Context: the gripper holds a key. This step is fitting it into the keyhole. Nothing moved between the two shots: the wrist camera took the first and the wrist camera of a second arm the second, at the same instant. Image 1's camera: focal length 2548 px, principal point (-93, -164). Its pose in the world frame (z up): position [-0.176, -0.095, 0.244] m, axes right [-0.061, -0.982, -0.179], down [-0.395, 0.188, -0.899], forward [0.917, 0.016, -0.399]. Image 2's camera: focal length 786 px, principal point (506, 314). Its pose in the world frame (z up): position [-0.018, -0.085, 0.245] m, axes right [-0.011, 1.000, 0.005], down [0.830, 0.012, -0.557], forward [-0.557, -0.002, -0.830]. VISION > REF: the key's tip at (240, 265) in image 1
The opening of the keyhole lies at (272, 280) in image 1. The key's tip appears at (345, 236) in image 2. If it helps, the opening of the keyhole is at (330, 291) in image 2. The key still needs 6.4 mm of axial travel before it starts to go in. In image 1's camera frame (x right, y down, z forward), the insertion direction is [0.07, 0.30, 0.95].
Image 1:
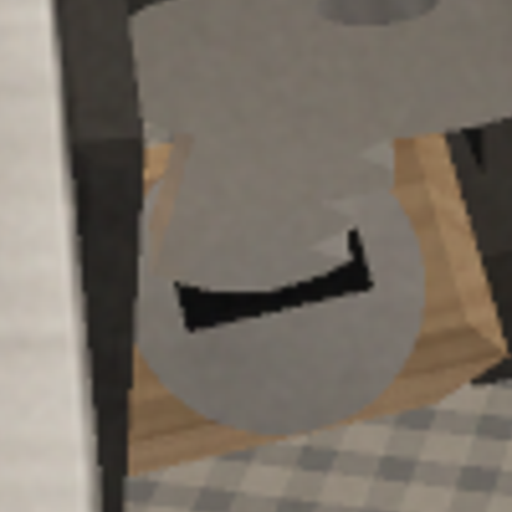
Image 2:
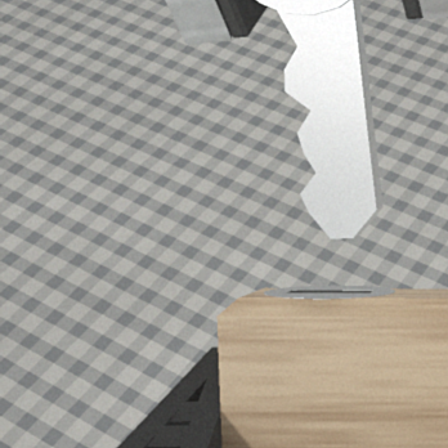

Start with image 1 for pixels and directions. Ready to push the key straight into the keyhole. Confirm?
Not yet. Swing the key's tail end 4° left and 7° toward the bottom of the picture, pivoting on its leading end. Roll it 12° counterclockwise, as seen from its tail end. Move the key 1.9 mm right. Then guide it straight in.
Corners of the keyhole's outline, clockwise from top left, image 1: (171, 272), (357, 228), (374, 289), (186, 333)
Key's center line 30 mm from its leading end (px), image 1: (333, 46)
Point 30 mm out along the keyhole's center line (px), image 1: (324, 177)
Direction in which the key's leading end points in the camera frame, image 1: [0.01, 0.42, 0.91]
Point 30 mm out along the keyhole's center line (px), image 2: (325, 23)
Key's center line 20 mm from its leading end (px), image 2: (322, 54)
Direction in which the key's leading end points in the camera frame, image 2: [0.08, 0.97, 0.24]
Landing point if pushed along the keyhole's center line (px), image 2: (346, 292)
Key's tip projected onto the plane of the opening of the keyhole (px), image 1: (233, 283)
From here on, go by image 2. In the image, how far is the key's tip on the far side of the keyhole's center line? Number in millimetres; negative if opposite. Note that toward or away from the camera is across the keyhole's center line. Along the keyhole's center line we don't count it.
-0.6
